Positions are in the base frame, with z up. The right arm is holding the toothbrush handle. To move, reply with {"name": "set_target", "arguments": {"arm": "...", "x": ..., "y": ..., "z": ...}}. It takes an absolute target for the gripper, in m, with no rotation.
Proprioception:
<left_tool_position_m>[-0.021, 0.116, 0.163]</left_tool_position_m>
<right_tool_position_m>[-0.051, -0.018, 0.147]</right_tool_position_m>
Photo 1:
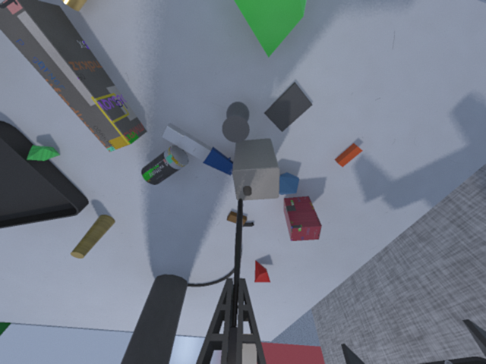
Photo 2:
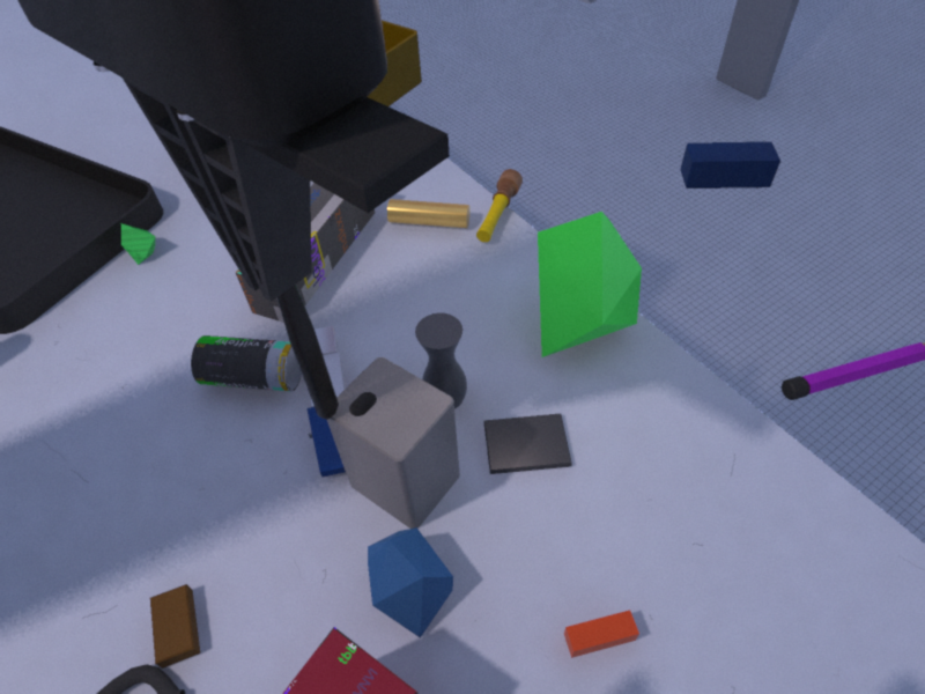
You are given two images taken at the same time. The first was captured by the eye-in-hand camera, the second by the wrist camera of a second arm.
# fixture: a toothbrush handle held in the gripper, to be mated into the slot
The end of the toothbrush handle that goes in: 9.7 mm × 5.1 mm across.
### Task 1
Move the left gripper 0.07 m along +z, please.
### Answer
{"name": "set_target", "arguments": {"arm": "left", "x": -0.021, "y": 0.116, "z": 0.233}}
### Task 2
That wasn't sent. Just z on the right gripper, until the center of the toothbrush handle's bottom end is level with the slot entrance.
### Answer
{"name": "set_target", "arguments": {"arm": "right", "x": -0.051, "y": -0.018, "z": 0.147}}
